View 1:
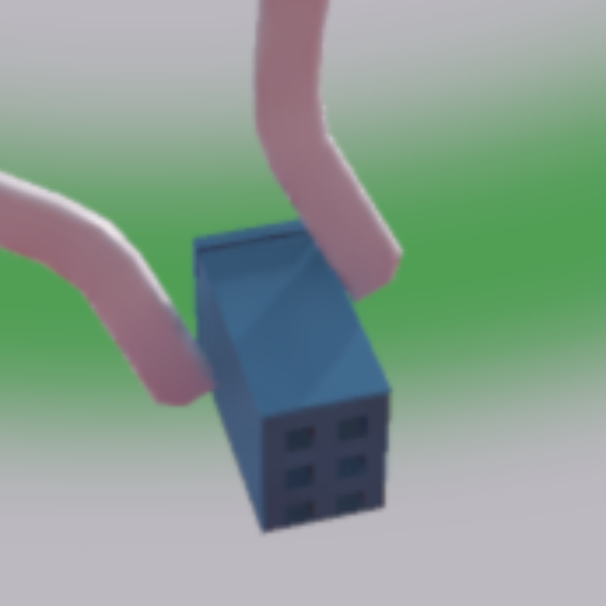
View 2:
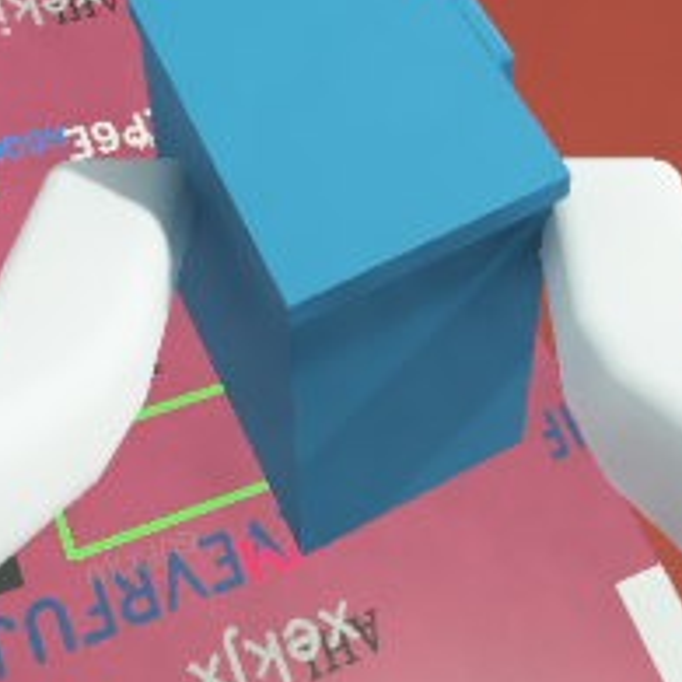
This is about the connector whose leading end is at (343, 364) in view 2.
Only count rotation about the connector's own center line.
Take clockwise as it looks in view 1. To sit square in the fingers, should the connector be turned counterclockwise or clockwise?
counterclockwise

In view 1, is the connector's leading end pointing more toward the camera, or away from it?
toward
